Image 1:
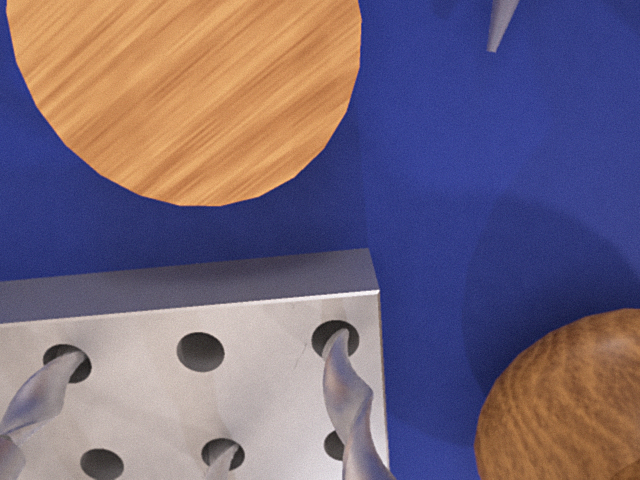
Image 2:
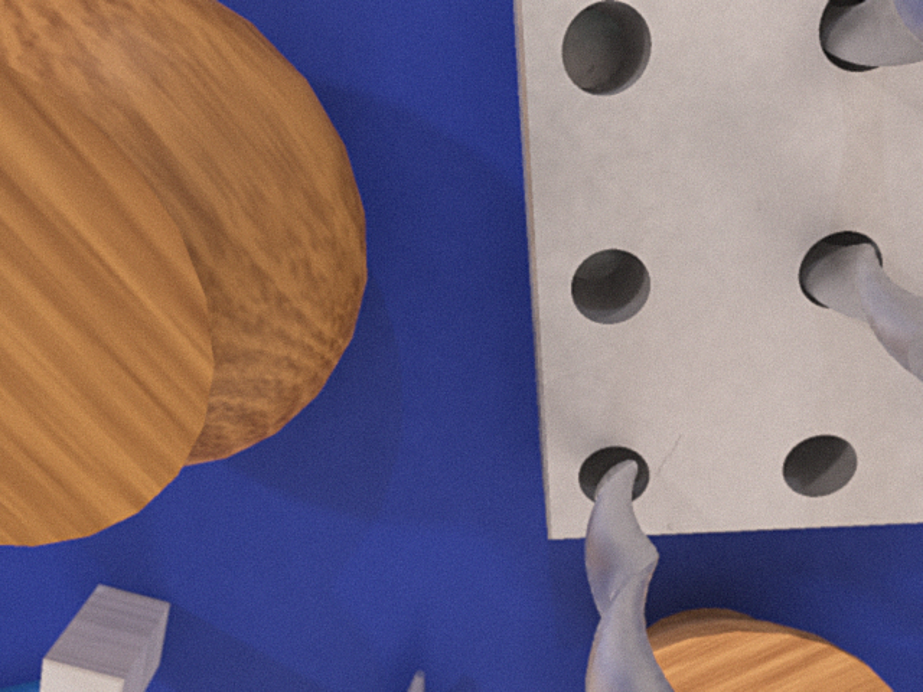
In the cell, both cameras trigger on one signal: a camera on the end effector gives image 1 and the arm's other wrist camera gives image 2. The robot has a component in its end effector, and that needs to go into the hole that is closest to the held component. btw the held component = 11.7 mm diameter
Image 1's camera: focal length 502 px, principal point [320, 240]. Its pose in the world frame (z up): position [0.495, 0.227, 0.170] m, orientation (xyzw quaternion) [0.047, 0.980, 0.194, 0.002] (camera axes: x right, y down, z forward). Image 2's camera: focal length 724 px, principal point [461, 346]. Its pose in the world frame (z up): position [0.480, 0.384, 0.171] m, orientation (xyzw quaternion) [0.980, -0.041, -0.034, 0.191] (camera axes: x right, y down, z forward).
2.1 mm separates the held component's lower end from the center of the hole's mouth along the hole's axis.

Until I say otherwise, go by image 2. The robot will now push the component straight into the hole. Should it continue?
Not yet. Swing the component's rear end 5.8 degrees right, pivoting on its leading end. Then slide it straight in.
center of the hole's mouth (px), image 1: [335, 340]
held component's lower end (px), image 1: [335, 345]
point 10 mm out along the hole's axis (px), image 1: [337, 362]
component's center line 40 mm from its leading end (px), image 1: [364, 456]
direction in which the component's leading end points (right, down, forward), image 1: [-0.12, -0.37, 0.92]
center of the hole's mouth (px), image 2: [613, 477]
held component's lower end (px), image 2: [616, 482]
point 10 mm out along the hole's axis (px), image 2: [621, 507]
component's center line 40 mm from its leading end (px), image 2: [627, 644]
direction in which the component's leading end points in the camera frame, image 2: [0.15, -0.38, 0.91]
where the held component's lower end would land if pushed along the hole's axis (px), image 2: [614, 476]
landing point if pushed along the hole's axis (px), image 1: [335, 340]
